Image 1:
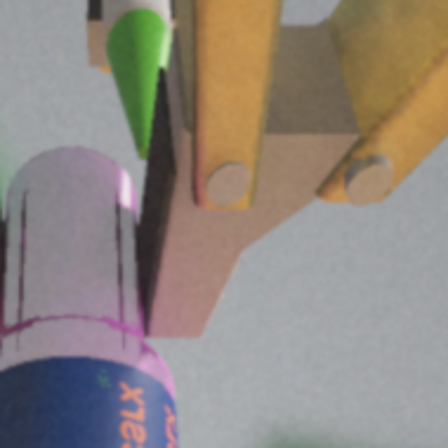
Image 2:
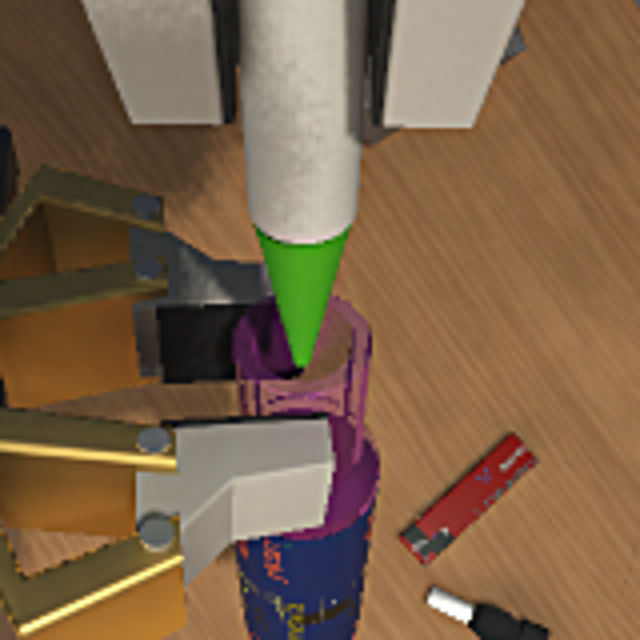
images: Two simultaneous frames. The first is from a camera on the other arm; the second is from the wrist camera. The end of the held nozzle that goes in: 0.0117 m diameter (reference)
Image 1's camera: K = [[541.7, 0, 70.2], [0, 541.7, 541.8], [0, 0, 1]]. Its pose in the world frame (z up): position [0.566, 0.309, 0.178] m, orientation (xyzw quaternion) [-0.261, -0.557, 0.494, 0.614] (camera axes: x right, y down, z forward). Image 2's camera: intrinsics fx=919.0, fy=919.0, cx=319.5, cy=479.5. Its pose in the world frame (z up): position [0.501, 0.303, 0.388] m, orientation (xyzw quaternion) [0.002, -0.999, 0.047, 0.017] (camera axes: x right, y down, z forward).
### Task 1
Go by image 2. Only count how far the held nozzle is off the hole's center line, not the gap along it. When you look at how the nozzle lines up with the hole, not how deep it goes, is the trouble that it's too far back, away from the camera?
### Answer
No
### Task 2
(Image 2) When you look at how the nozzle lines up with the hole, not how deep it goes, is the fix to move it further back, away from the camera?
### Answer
Yes
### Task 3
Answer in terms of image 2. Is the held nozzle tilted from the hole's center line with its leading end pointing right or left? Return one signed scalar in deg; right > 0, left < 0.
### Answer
0
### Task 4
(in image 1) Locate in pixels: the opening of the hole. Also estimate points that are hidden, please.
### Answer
[70, 210]
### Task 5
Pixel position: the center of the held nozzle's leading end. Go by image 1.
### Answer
[144, 153]
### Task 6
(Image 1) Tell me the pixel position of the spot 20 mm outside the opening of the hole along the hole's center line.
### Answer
[70, 123]
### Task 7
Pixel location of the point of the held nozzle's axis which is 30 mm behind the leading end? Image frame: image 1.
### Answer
[136, 35]
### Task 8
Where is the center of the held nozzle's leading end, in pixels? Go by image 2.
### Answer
[302, 360]
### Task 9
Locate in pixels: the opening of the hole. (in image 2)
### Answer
[302, 339]
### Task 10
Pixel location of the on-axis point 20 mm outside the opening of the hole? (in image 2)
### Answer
[303, 245]
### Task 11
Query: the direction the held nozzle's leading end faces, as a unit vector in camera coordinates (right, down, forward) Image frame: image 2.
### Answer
[-0.02, 0.52, 0.86]
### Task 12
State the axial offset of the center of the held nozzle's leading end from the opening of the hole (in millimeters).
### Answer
10.8 mm
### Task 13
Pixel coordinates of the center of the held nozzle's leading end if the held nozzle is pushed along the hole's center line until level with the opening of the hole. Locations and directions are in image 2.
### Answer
[302, 405]
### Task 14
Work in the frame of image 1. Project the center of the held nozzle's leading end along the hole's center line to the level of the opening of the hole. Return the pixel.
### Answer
[147, 202]
